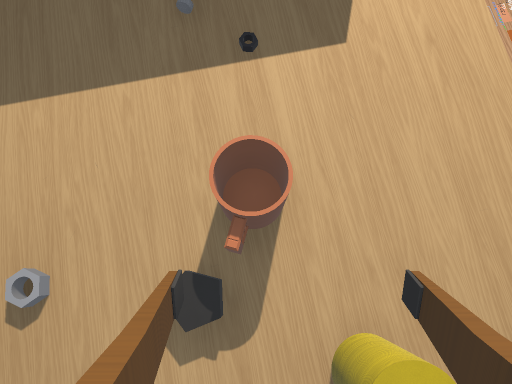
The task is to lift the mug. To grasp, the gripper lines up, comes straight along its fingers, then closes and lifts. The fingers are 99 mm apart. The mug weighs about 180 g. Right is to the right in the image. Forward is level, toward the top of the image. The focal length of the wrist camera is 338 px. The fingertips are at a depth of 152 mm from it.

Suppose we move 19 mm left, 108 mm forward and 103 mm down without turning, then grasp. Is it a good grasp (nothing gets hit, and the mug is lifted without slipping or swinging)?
No

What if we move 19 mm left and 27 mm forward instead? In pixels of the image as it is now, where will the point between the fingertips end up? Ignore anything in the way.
(251, 225)

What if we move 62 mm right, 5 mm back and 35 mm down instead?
(401, 292)
